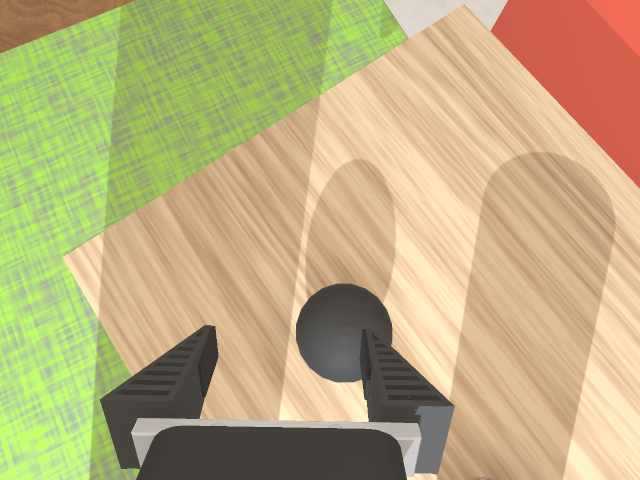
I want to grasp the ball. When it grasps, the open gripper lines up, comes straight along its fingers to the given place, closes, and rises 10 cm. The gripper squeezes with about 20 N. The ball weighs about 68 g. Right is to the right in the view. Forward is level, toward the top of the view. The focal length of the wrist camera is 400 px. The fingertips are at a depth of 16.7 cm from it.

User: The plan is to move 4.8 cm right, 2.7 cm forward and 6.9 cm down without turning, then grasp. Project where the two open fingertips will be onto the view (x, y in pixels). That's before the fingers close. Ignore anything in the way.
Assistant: (326, 293) and (425, 295)

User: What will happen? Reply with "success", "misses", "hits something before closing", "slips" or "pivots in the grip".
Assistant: hits something before closing
